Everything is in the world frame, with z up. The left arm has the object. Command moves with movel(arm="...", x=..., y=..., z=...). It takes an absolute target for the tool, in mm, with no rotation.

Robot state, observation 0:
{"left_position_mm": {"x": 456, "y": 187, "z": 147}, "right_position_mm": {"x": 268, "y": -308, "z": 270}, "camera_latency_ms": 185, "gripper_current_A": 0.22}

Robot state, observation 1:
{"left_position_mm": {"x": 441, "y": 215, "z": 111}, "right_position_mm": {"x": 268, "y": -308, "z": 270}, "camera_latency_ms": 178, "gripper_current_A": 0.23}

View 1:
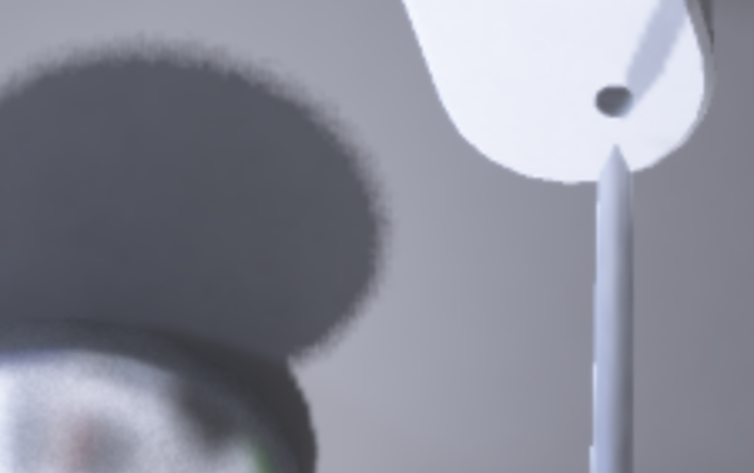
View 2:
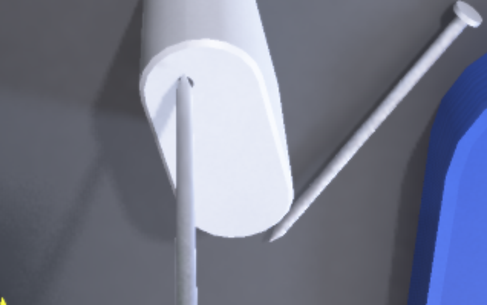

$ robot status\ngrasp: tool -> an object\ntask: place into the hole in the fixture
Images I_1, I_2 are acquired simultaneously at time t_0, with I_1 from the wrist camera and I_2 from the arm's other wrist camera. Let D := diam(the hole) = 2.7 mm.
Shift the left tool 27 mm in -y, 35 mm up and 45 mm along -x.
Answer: movel(arm="left", x=396, y=188, z=146)

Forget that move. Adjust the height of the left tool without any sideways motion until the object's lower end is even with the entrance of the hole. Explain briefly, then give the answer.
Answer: Now at {"x": 441, "y": 215, "z": 111}
Move by {"x": 0, "y": 0, "z": -1}
x: 441 + 0 = 441
y: 215 + 0 = 215
z: 111 - 1 = 110
Final answer: movel(arm="left", x=441, y=215, z=110)

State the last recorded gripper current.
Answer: 0.23 A
